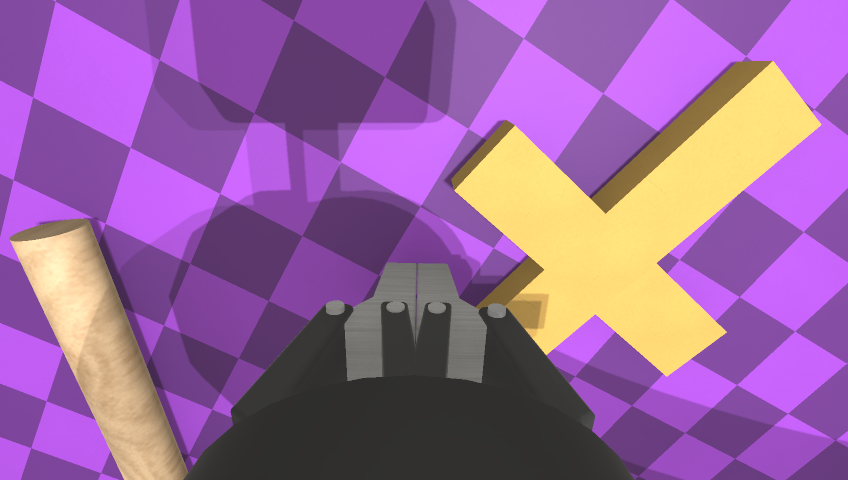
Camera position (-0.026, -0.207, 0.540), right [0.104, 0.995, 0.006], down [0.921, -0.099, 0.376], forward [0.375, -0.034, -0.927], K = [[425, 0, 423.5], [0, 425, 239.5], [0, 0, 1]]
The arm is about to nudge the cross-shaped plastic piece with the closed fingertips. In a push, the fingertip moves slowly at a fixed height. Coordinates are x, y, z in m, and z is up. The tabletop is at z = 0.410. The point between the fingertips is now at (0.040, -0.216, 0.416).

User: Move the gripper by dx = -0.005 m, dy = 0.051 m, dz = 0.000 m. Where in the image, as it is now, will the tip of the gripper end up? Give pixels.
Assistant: (573, 258)

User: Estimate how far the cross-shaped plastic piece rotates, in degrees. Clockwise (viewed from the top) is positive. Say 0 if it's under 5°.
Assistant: 0

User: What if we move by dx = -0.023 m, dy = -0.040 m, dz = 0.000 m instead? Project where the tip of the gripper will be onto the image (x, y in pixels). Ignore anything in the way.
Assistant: (283, 235)

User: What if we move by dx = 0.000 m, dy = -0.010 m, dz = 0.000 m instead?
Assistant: (387, 290)

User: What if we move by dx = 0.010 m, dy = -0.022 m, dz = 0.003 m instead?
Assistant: (353, 324)

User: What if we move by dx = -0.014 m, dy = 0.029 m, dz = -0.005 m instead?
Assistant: (501, 232)
